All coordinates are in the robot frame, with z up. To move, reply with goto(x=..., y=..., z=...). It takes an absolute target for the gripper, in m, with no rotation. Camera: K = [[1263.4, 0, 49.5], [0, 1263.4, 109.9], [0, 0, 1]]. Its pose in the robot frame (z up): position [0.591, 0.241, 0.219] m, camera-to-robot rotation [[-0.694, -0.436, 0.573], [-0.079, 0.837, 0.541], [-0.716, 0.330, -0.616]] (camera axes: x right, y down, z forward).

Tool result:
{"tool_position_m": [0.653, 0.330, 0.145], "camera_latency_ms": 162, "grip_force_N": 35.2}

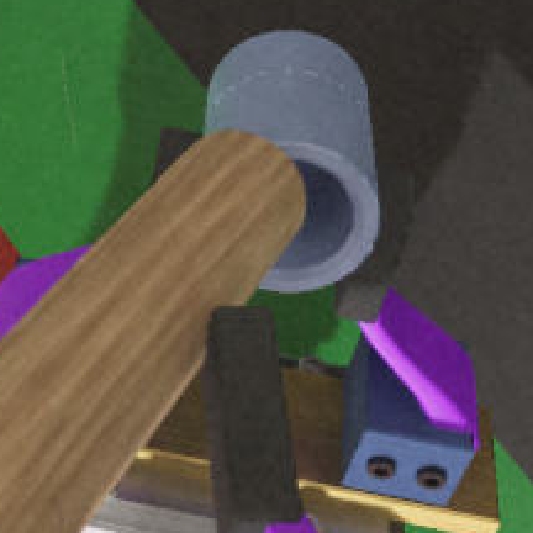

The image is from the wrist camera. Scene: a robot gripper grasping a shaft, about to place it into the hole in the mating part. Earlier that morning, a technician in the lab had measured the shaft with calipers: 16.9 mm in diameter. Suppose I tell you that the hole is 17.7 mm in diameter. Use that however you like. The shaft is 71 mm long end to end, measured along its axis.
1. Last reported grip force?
35.2 N

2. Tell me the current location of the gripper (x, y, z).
[0.653, 0.330, 0.145]

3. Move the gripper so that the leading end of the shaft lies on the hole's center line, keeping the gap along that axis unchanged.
goto(x=0.647, y=0.337, z=0.141)
